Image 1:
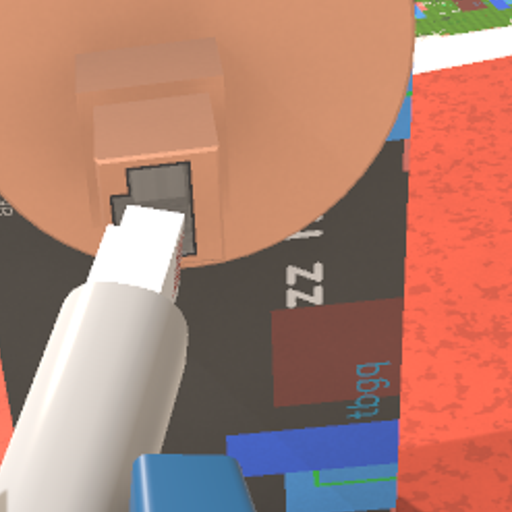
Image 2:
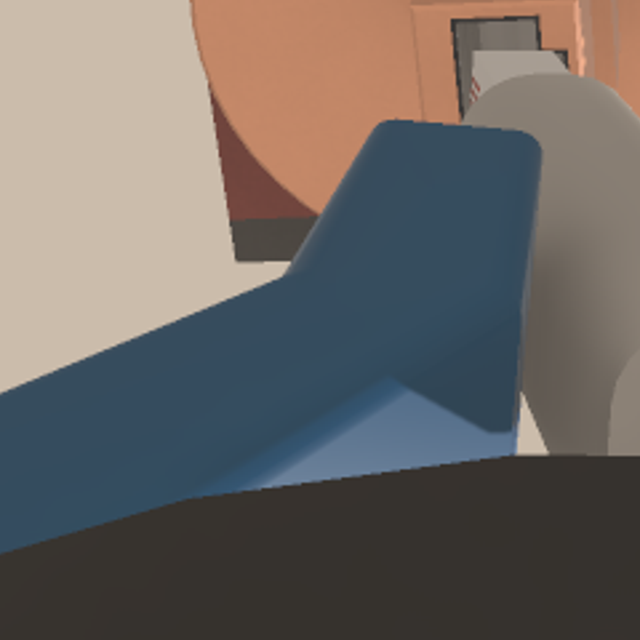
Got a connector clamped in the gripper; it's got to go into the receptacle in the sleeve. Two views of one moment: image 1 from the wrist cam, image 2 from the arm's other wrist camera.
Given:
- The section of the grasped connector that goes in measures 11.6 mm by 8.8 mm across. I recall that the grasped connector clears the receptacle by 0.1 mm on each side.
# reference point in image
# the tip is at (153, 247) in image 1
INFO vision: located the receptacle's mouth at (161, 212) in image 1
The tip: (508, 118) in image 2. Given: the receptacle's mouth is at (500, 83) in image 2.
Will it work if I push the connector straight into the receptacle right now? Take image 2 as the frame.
No. Tilt the connector's rear end 13° left and 13° farther from the camera, pivoting on its tip. Roll it 9° counterclockwise, as seen from its rear end. Shift the connector 1 mm left and 1 mm farther from the camera. Then guide it straight in.
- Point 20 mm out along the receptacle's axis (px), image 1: (171, 299)
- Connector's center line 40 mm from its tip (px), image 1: (67, 508)
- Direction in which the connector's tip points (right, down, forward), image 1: [0.27, -0.73, 0.62]
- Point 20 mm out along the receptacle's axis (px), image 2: (478, 198)
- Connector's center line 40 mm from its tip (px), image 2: (625, 303)
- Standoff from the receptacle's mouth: 7 mm
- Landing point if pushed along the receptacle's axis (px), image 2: (515, 78)
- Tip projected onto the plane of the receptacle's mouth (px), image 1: (151, 216)

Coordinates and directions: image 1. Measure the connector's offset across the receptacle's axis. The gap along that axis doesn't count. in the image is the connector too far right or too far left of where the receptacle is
too far left

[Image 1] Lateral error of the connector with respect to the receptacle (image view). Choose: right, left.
Left

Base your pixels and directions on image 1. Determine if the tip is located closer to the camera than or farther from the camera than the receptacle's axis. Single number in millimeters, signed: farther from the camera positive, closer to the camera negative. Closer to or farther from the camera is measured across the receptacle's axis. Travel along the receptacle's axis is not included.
0
